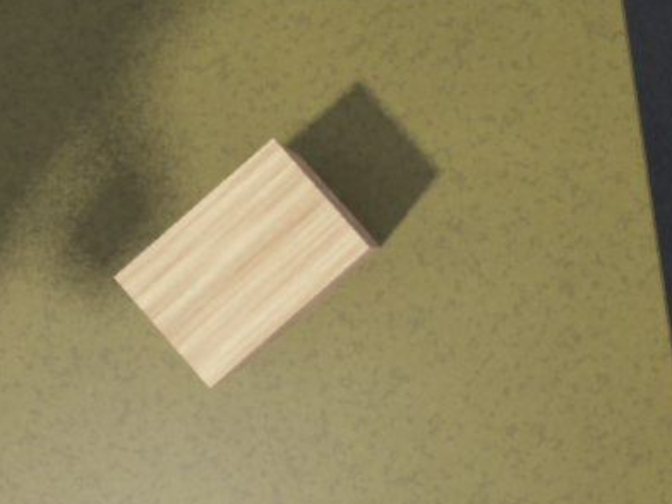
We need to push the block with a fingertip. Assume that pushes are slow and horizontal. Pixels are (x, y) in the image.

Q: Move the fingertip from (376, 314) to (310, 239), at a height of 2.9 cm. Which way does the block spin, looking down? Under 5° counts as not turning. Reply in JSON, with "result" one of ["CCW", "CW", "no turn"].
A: {"result": "CCW"}
